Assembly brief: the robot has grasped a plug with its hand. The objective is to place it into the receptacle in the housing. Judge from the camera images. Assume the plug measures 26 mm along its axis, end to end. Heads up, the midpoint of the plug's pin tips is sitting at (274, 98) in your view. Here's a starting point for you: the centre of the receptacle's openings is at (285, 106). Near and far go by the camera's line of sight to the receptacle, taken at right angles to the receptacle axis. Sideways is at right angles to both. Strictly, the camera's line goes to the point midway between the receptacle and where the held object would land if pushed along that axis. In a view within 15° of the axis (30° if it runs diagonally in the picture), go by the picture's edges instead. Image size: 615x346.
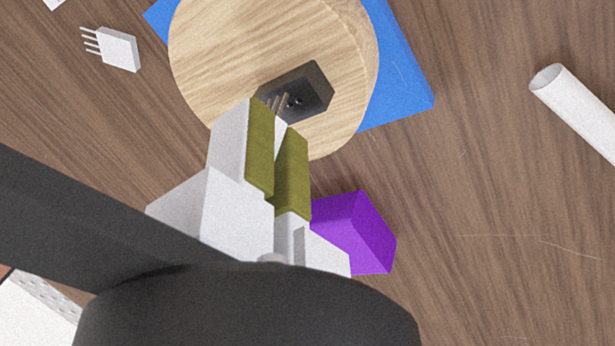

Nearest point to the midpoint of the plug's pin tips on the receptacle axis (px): (282, 111)
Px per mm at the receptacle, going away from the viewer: 2.5
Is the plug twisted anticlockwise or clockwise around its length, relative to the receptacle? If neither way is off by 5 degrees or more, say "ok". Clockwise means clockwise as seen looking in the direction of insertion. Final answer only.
ok
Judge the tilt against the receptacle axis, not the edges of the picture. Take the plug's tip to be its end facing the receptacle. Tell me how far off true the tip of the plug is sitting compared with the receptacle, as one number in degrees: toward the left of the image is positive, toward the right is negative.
9°
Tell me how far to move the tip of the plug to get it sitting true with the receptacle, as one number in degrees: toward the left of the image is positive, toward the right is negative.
-9°
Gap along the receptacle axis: 2.7 mm
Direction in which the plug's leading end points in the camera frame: [0.31, -0.89, 0.34]
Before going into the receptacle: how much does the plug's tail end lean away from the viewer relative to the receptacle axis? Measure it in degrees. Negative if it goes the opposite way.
17
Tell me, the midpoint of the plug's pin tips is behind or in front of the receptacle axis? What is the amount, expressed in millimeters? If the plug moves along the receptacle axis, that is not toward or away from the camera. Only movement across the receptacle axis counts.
In front, 2.8 mm
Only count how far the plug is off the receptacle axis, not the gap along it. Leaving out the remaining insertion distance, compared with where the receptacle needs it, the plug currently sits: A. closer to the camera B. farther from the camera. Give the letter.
A
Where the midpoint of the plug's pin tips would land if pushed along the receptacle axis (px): (278, 93)
